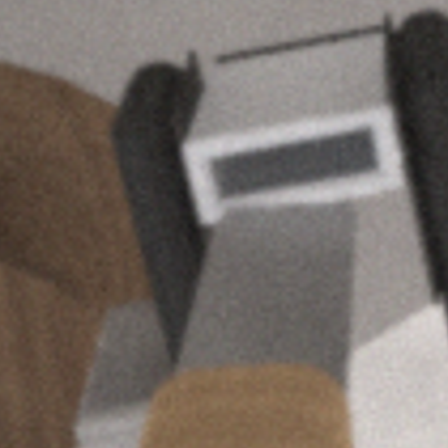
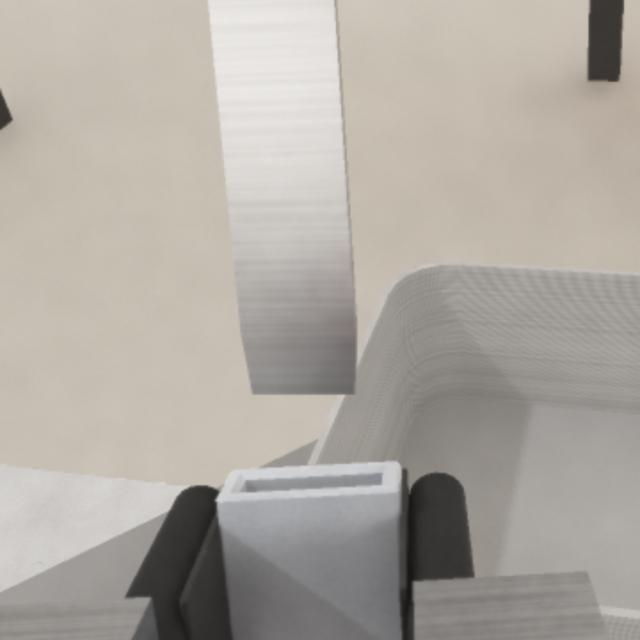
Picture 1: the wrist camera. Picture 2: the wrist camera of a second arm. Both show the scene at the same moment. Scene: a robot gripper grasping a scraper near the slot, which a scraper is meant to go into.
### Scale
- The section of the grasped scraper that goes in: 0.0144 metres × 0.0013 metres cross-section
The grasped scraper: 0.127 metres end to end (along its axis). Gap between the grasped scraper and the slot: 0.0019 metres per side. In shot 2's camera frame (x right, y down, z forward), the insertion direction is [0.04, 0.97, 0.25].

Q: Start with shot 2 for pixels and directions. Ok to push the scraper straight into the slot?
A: No. Turn the scraper 8° counterclockwise, as seen from its rear end. Then push it straight in.
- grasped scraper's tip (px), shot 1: x=290, y=206
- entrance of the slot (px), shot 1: x=294, y=166
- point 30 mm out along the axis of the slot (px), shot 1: x=277, y=256
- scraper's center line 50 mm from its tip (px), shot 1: x=259, y=396
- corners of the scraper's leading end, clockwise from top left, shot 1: x=226, y=206, x=353, y=200, x=354, y=206, x=227, y=212
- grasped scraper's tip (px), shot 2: x=304, y=394
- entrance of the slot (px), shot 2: x=311, y=478
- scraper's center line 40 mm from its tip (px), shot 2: x=277, y=60
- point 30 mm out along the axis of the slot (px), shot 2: x=292, y=248
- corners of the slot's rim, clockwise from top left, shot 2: x=244, y=474, x=382, y=467, x=381, y=482, x=237, y=490
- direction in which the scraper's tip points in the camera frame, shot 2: [0.03, 0.97, 0.25]
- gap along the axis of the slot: 11.8 mm
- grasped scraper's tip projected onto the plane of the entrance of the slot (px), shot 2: x=311, y=481
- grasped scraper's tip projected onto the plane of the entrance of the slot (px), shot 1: x=296, y=173
